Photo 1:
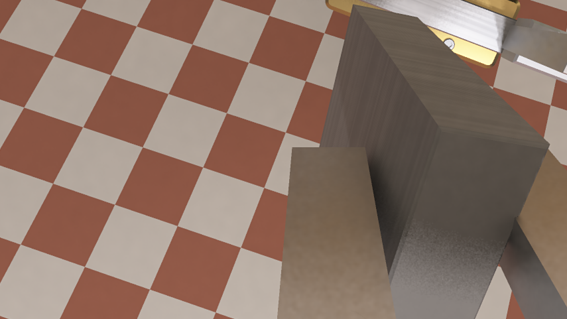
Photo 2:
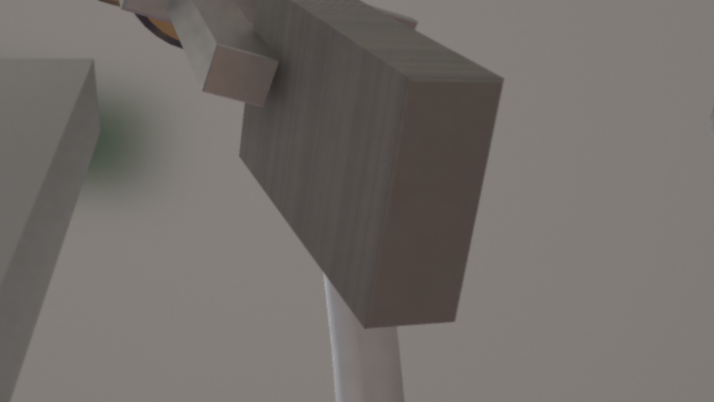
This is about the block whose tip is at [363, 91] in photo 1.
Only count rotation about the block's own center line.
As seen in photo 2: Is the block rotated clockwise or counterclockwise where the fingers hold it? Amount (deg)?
12 deg counterclockwise

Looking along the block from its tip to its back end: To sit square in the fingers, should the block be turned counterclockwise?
No

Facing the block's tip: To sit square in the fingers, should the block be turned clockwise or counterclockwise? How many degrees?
12 deg clockwise

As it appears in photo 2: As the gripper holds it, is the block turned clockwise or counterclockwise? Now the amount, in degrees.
12 deg counterclockwise
